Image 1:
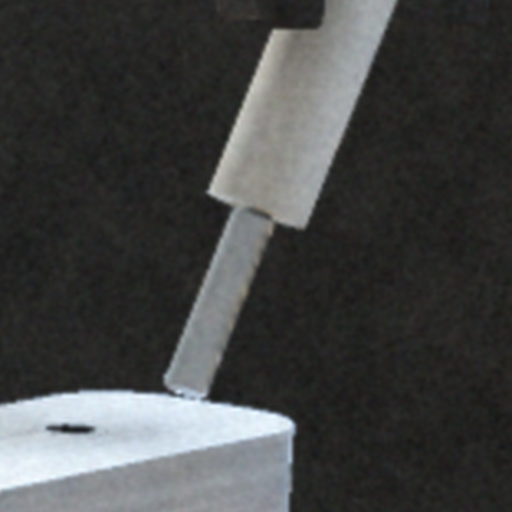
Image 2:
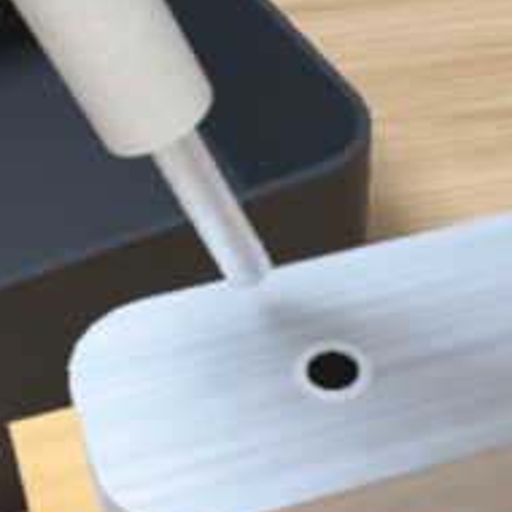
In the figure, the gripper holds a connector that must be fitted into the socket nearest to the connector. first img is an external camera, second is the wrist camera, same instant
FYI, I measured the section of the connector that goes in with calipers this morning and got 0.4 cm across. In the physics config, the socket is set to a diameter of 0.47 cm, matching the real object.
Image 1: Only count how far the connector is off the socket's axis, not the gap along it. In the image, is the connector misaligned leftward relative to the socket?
No

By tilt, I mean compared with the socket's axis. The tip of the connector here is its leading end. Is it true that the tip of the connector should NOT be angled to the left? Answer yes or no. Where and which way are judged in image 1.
yes

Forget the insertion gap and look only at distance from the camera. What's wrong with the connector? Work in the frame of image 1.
Too close to the camera.

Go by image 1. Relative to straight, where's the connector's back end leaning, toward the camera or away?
It's leaning away from the camera.
